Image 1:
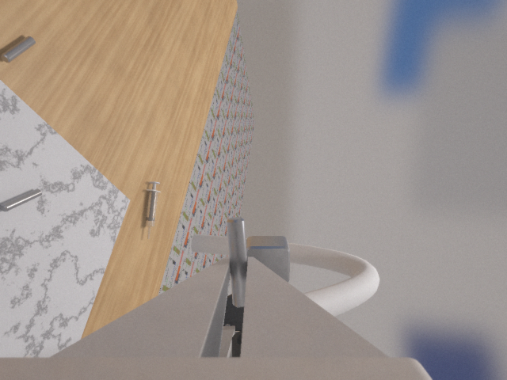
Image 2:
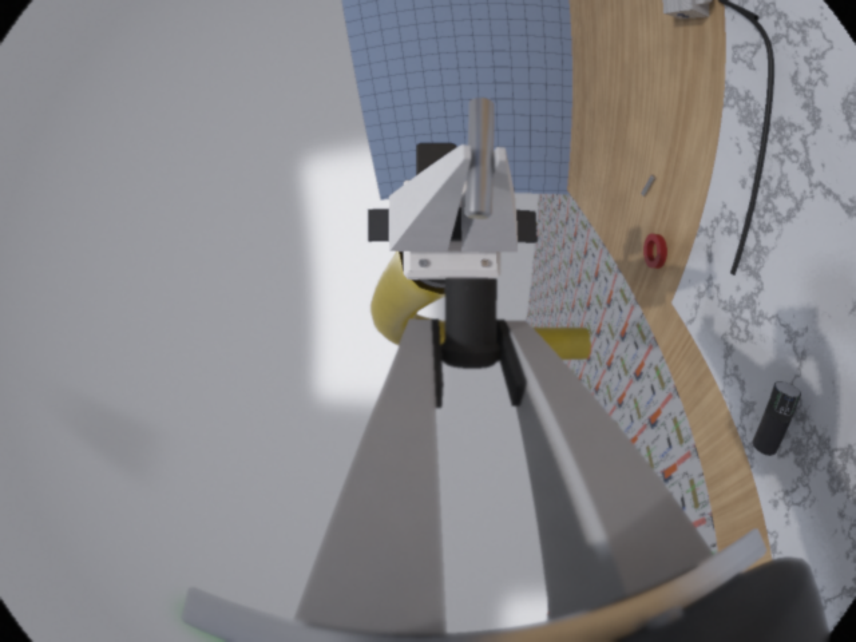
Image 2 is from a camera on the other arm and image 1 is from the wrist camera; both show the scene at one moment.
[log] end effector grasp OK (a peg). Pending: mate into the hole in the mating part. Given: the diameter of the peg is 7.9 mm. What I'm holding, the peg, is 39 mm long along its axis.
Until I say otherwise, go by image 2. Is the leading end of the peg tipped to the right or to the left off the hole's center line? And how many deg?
Left, 3 degrees
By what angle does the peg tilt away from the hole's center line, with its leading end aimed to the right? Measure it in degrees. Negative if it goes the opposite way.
-3
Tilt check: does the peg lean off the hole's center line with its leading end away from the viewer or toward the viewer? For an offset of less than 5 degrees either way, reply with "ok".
ok
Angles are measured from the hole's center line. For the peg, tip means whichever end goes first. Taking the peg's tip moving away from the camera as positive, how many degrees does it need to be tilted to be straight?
-2°
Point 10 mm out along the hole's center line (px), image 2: (471, 243)
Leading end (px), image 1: (241, 304)
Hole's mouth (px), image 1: (247, 339)
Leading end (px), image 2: (478, 217)
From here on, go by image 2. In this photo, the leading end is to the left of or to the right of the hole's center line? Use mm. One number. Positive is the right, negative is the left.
+2.0
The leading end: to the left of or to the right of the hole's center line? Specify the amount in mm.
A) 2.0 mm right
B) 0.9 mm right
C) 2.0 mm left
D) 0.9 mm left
A
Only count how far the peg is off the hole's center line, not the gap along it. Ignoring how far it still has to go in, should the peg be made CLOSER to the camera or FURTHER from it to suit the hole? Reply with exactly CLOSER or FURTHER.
CLOSER
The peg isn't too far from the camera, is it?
Yes, it is.
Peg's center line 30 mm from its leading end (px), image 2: (481, 125)
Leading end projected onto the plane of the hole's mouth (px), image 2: (478, 278)
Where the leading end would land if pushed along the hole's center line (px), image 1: (242, 341)
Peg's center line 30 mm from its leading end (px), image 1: (236, 238)
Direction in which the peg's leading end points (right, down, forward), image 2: [-0.06, 0.99, 0.14]
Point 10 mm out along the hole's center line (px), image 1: (247, 319)
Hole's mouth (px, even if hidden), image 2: (471, 278)
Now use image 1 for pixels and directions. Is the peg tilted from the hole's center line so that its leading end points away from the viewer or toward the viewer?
Toward
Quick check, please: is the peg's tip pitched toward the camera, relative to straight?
Yes
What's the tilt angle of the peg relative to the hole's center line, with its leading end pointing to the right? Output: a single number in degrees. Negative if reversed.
+3
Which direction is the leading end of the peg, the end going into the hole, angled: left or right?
right
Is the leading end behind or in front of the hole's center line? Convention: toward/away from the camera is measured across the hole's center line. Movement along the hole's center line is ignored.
In front
